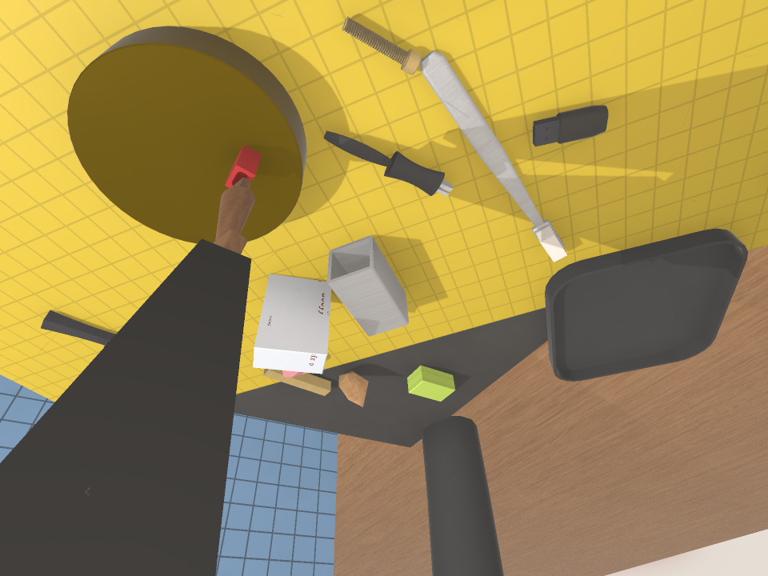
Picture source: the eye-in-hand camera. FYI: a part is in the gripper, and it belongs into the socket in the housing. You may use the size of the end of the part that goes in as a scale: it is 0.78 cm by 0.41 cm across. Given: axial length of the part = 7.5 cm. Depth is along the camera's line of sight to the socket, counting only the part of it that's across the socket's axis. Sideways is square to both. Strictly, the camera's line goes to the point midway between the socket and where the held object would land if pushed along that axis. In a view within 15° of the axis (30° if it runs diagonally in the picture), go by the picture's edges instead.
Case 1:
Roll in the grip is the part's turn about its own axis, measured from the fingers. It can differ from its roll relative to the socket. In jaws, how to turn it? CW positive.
-20°
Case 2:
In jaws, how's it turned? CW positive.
+20°
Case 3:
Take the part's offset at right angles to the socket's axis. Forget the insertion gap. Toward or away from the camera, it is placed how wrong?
Too far away from the camera
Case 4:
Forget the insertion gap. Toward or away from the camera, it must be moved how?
Toward the camera
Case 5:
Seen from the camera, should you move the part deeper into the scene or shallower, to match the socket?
Shallower
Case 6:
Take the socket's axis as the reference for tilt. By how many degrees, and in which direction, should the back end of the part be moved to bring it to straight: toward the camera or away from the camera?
5°, toward the camera
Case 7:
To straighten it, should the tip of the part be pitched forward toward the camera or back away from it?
The tip should be pitched back away from the camera.
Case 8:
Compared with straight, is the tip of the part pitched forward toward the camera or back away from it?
The tip is pitched forward toward the camera.
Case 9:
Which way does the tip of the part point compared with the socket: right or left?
Left
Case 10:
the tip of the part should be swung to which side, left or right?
right
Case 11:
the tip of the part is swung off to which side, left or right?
left
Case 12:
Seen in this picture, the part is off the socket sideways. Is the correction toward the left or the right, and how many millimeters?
Toward the left, 1 mm
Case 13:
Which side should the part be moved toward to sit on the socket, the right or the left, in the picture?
left
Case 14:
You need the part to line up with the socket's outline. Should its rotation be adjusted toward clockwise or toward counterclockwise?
It should be adjusted toward counterclockwise.
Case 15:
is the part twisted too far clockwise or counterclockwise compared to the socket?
clockwise
